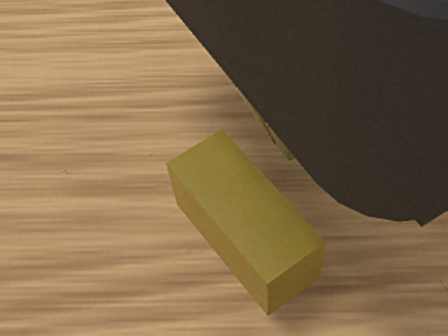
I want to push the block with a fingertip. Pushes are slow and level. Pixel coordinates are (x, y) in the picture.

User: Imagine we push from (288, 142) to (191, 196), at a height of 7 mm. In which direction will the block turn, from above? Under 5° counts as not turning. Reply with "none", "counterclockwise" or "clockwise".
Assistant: counterclockwise
